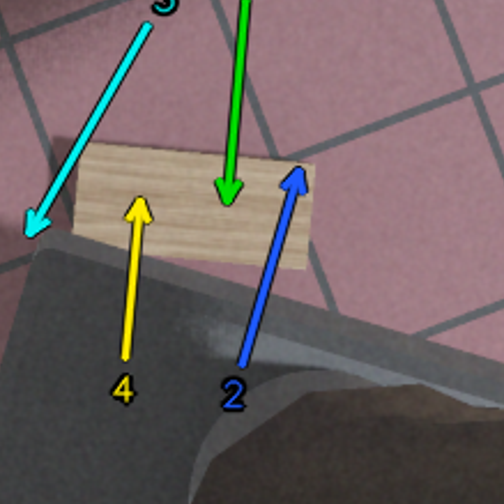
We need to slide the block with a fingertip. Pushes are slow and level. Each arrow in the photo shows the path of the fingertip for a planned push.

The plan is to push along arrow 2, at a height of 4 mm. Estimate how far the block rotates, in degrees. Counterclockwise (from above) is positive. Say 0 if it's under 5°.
42

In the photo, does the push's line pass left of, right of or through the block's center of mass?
Right of it

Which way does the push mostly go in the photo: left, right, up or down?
up

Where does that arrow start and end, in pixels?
From (242, 364) to (298, 171)
